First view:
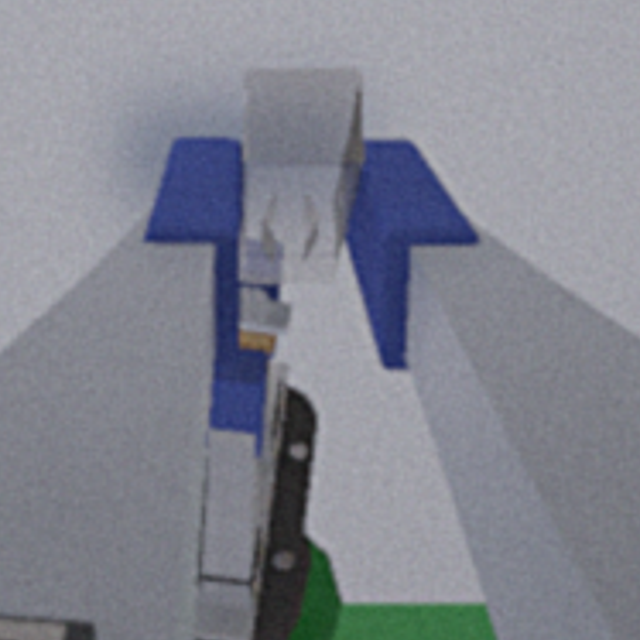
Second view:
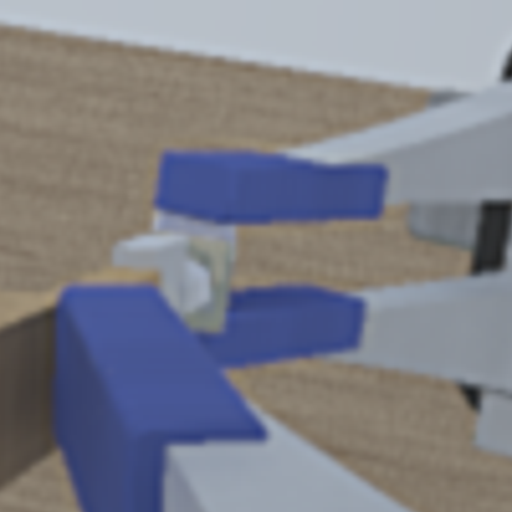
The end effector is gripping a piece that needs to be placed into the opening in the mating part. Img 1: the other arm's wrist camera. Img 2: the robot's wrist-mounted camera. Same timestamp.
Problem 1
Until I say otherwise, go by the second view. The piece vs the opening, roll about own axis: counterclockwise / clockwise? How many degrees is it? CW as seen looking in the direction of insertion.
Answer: 7° counterclockwise
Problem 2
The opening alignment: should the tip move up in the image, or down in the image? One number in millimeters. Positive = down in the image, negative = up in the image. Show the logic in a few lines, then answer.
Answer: Tip at (187, 284), opening at (186, 281)
Gap along the axis ≈ 29.2 mm
Pushed straight in, it lands at (191, 248)
Its miss has a component of 33.6 px up in the image
Scale that way ≈ 7.85 px/mm
Offset = 33.6 / 7.85 = 4.3 mm
So: 4.3
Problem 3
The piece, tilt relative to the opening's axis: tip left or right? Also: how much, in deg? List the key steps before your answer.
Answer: Tip at (187, 284)
50 mm back along its center line: (60, 351)
If it were straight, that would be at (178, 376)
The difference has a component of 119.1 px left
At about 11.74 px/mm, that's 119.1 / 11.74 = 10.1 mm
Its tail end leans asin(10.1 / 50) = 12° that way, so its tip points right
So: 12° right
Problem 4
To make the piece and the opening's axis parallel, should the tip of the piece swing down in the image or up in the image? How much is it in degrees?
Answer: 2° up
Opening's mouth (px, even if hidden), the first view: (288, 244)
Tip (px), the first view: (251, 306)
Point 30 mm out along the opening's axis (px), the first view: (280, 308)
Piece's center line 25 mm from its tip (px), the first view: (248, 317)
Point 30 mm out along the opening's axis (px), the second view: (182, 323)
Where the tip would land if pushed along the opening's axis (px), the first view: (254, 243)
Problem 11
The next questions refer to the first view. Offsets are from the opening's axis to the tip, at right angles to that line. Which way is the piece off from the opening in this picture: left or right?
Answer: left
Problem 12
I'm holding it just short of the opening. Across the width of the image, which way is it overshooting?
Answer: To the left.
